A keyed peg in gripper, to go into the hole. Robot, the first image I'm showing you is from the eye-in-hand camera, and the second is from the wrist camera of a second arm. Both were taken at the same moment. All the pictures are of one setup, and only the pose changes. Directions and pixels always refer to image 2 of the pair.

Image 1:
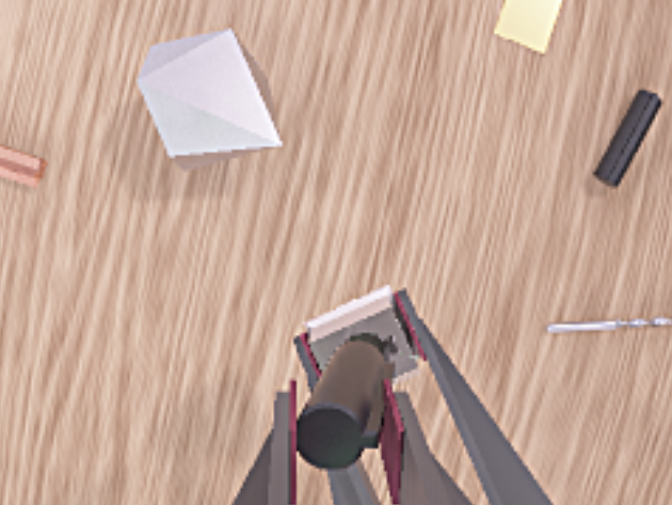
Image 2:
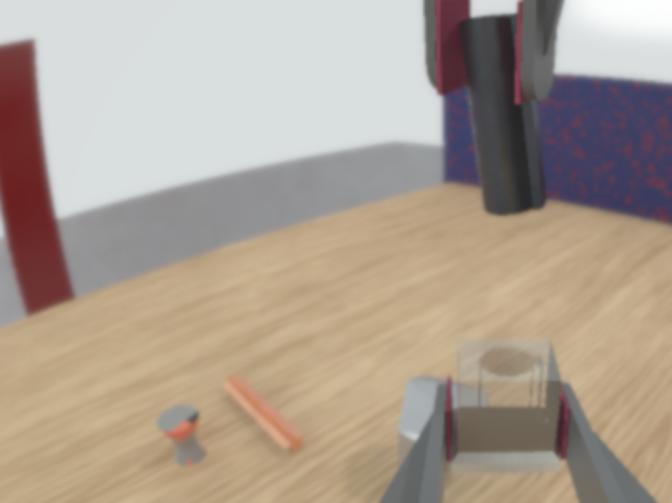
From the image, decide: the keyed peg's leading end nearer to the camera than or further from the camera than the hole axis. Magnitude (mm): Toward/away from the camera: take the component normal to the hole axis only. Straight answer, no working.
further, 5.5 mm
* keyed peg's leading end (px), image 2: (510, 208)

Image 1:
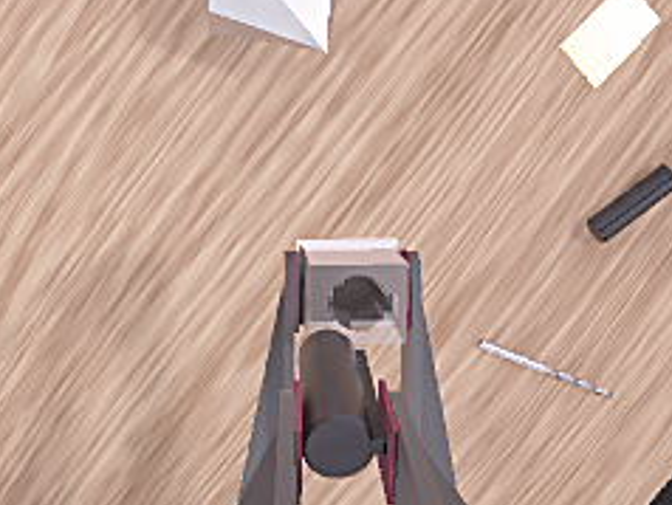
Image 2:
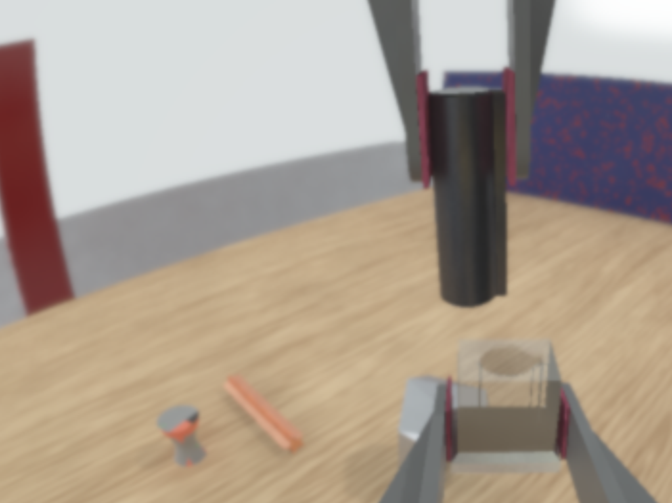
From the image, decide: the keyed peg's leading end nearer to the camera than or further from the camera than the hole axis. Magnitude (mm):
nearer, 5.6 mm
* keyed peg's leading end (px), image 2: (468, 295)

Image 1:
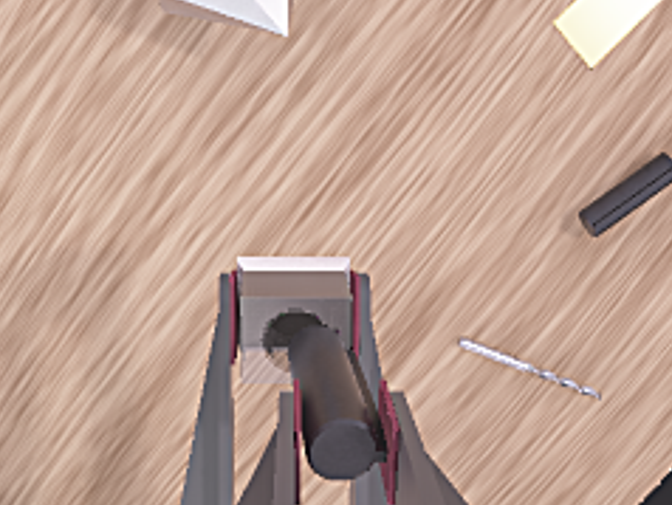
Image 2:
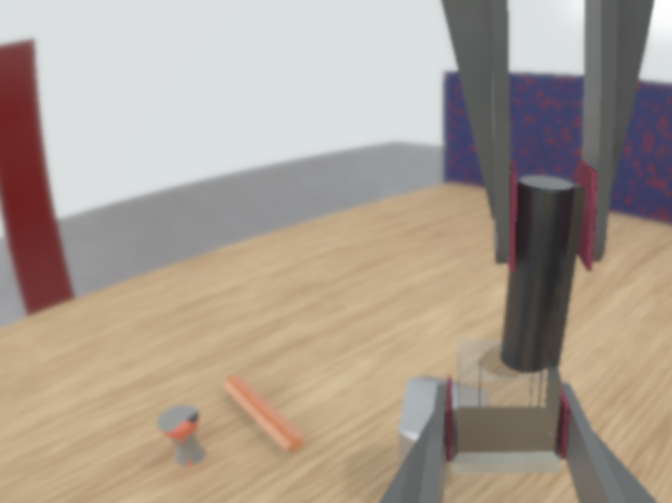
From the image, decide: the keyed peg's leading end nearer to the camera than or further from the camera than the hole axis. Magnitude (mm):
nearer, 1.2 mm
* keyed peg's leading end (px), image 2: (525, 360)

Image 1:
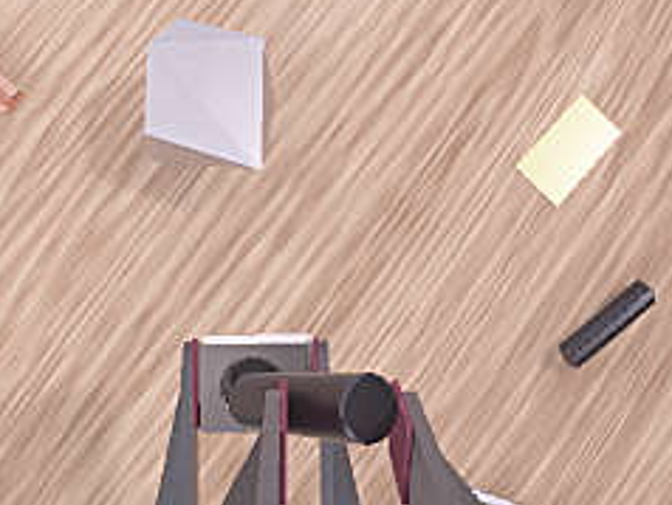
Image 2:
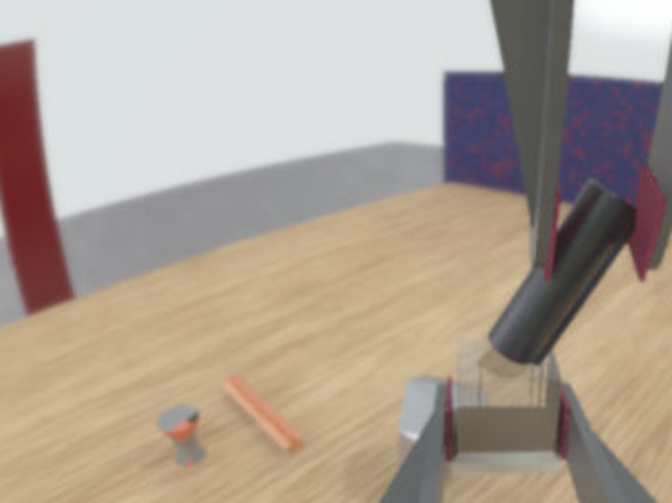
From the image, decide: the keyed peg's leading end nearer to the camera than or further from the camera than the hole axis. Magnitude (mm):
nearer, 2.1 mm
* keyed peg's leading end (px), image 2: (508, 349)

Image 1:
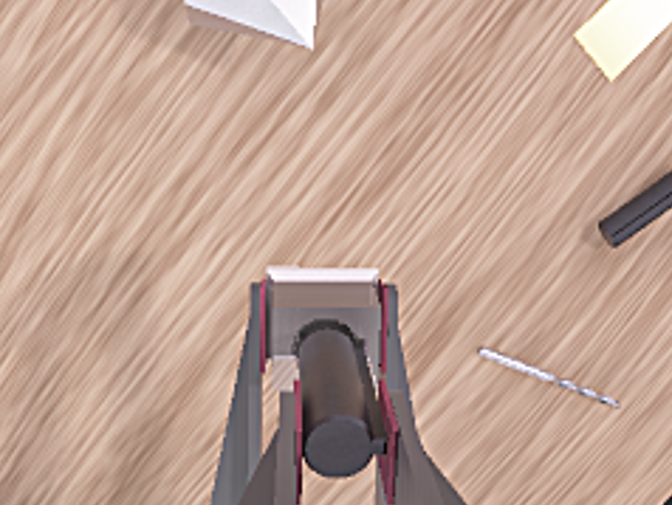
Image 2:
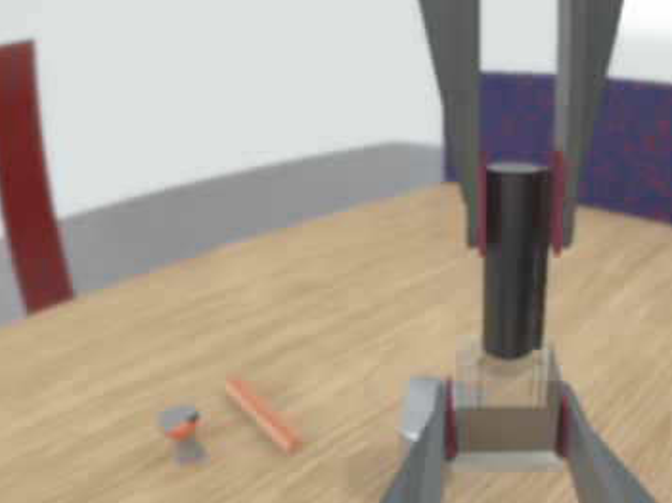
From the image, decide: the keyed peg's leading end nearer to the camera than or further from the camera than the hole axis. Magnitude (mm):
0.0 mm
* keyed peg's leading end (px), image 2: (507, 348)

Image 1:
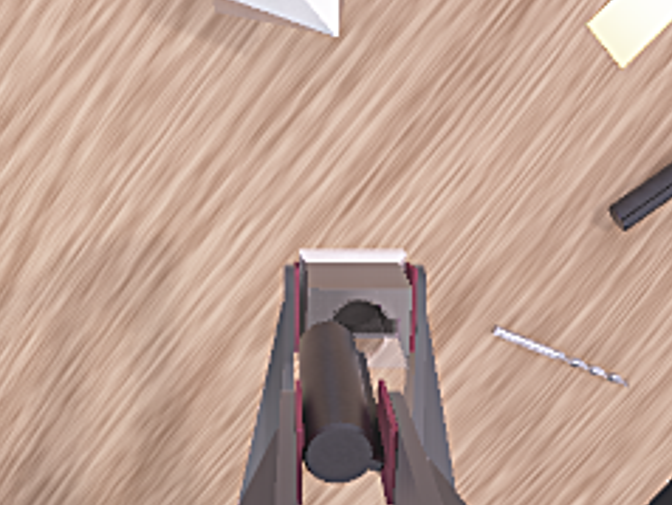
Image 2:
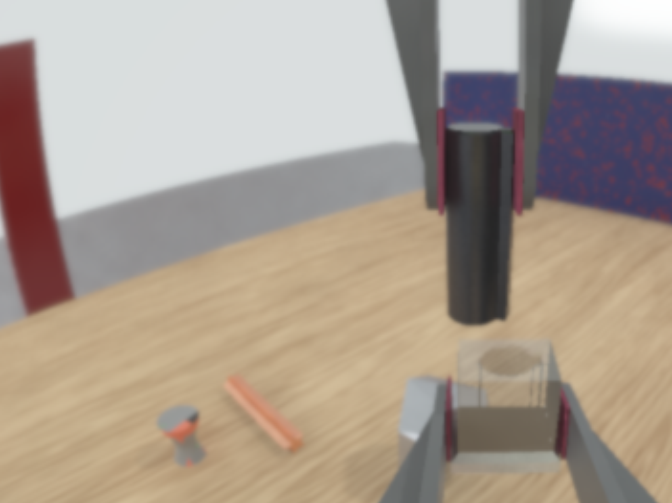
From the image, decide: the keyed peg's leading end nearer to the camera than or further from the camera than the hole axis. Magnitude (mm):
further, 0.1 mm
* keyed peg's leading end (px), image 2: (473, 314)
